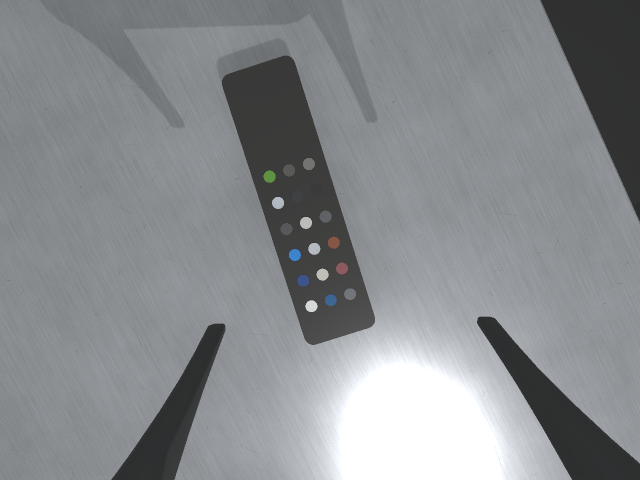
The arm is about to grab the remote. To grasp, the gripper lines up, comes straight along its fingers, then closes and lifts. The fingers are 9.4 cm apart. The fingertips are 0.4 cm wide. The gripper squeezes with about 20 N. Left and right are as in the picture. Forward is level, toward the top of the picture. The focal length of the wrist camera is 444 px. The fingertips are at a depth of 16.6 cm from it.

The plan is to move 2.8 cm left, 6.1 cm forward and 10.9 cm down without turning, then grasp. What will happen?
It's held firmly, and lifts cleanly.

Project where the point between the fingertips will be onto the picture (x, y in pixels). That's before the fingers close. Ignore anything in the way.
[293, 179]
